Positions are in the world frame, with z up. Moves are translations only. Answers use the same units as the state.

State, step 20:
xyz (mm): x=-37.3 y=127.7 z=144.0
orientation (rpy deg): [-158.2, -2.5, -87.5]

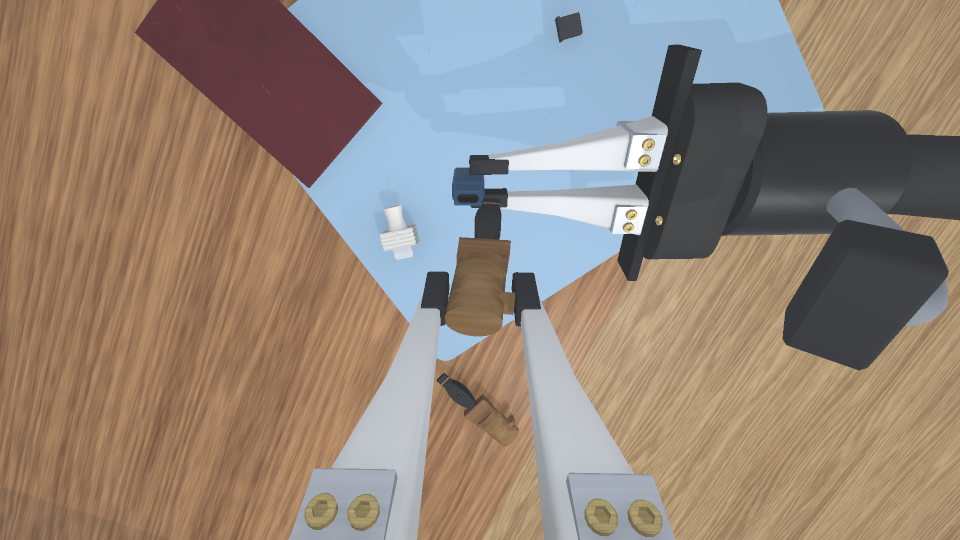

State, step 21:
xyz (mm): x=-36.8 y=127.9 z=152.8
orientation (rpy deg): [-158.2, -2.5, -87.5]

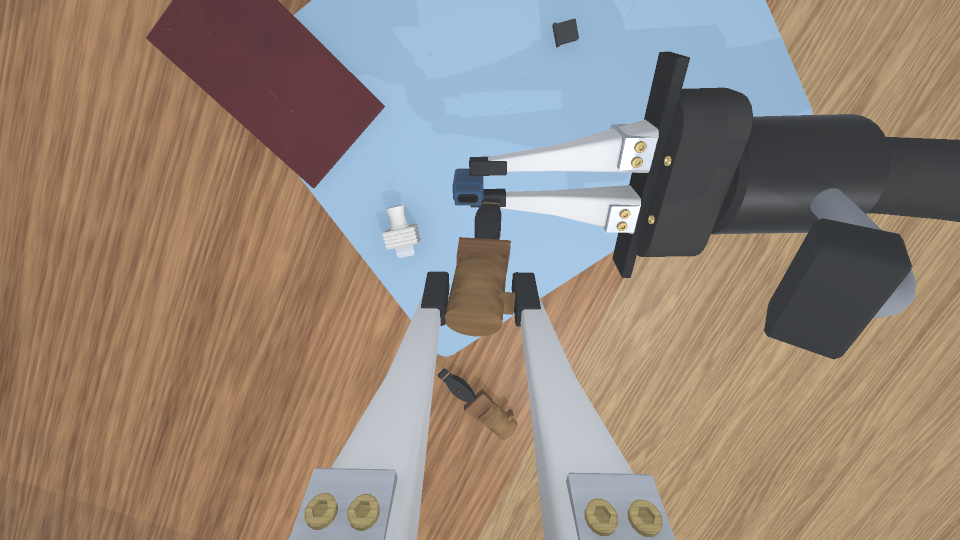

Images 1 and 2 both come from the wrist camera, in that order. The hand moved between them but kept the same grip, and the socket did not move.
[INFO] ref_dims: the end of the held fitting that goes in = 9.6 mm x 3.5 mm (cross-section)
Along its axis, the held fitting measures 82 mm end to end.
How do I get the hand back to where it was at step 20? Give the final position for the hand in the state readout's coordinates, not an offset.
x=-37.3 y=127.7 z=144.0
